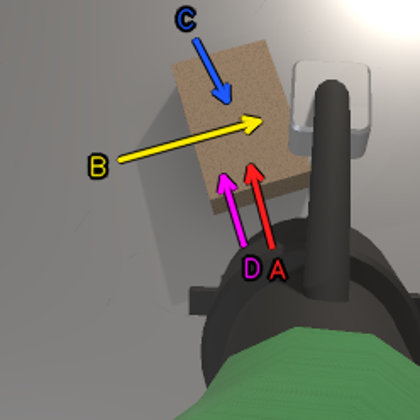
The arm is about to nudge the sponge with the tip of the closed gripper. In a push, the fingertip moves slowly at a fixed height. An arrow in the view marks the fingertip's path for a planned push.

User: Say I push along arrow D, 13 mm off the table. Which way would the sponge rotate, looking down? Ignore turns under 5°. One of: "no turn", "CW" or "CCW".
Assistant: CW

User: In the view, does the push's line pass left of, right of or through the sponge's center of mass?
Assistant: Left of it

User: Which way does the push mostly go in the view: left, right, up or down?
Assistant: up

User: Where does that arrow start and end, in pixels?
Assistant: From (243, 244) to (223, 176)
